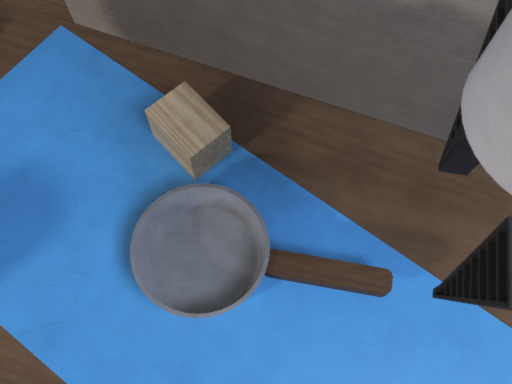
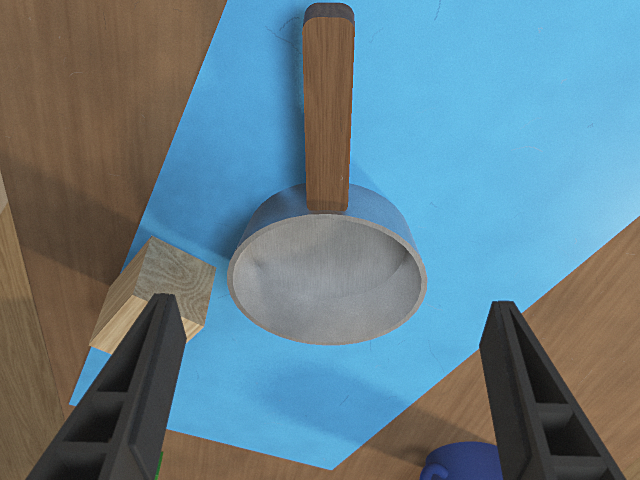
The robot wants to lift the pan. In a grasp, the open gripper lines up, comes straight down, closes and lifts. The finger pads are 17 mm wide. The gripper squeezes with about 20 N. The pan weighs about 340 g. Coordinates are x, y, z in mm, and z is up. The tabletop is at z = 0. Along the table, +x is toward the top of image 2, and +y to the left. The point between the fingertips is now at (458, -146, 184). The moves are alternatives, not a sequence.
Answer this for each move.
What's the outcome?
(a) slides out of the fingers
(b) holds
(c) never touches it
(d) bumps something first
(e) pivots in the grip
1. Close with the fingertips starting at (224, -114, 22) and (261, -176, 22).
d
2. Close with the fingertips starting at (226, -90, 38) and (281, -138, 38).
c
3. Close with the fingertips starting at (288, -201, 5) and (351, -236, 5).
d
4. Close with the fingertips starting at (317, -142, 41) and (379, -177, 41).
c
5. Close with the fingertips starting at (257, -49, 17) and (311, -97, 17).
d
